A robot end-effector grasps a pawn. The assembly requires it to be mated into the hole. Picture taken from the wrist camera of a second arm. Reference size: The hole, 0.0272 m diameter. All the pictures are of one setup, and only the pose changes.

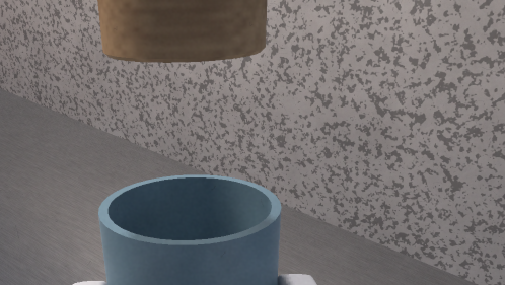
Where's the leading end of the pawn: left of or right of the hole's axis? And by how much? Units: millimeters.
0.0 mm

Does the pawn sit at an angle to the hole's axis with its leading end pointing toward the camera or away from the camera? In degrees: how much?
0°

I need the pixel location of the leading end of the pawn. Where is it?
(184, 51)

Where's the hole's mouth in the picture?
(189, 204)

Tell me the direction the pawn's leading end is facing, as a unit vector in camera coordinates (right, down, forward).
[0.03, 0.88, 0.48]

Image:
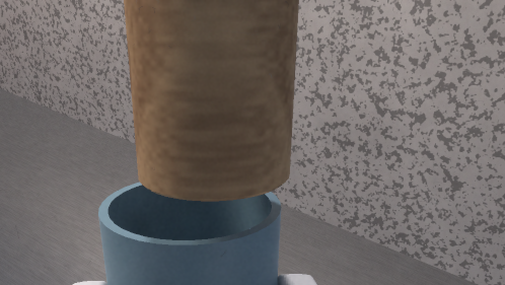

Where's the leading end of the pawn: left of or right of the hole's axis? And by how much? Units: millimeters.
right, 3.9 mm

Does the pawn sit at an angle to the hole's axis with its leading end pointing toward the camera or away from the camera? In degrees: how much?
toward, 1°

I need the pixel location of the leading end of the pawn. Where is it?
(213, 176)

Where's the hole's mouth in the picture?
(189, 204)

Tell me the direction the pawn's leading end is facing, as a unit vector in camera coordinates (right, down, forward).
[0.03, 0.89, 0.46]

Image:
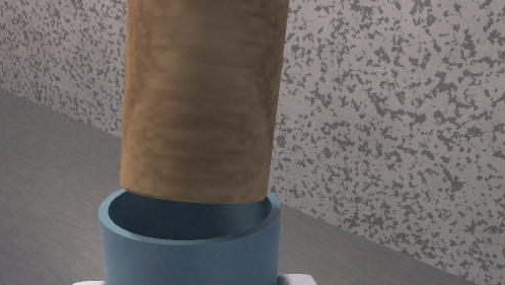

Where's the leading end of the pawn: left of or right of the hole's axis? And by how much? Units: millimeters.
right, 0.7 mm

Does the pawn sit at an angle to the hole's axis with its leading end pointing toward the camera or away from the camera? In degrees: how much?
toward, 13°

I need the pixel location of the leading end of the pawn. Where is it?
(193, 191)

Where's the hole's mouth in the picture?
(189, 204)

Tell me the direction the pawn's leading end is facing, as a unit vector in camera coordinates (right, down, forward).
[-0.08, 0.96, 0.27]

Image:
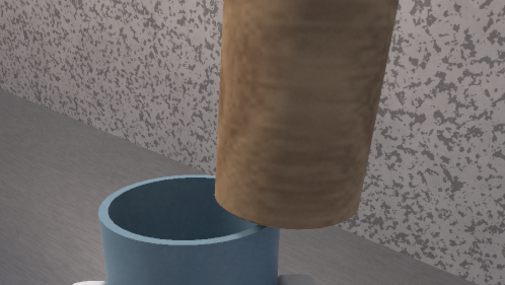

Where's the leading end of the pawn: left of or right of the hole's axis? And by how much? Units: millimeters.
right, 15.8 mm

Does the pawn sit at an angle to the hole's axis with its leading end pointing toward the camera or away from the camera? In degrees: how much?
away, 1°

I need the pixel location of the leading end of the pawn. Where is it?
(285, 199)

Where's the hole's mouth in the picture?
(189, 204)

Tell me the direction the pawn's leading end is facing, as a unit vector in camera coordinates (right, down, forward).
[-0.03, 0.87, 0.50]

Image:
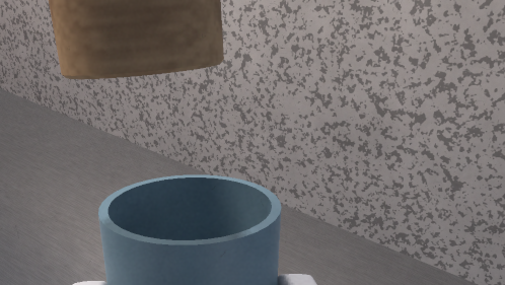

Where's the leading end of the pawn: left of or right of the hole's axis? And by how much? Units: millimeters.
left, 6.0 mm

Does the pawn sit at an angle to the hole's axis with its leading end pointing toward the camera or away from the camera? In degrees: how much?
toward, 5°

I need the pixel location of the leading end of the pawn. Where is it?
(143, 69)

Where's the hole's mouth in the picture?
(189, 204)

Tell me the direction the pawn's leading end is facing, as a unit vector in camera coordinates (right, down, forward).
[0.08, 0.91, 0.41]

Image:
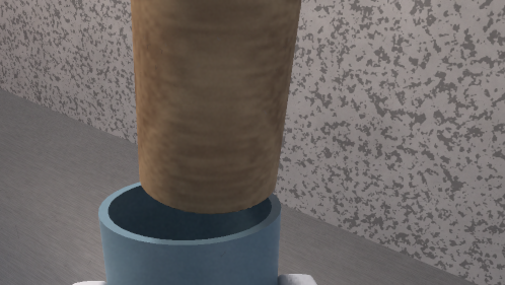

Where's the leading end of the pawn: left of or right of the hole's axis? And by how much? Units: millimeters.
right, 3.2 mm

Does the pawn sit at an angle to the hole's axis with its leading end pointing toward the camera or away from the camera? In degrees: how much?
away, 11°

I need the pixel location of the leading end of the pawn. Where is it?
(207, 177)

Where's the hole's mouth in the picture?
(189, 204)

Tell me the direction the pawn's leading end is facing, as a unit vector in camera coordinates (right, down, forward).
[-0.03, 0.77, 0.63]

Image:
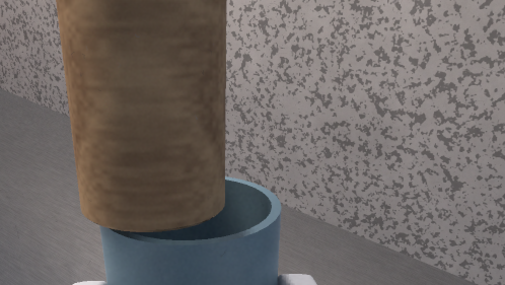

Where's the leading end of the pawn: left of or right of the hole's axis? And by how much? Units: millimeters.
left, 5.9 mm

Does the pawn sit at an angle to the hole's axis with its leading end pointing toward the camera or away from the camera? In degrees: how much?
toward, 2°

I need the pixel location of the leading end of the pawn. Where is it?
(153, 205)

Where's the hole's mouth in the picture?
(189, 204)

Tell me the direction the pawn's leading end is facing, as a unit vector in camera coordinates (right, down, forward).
[0.02, 0.90, 0.44]
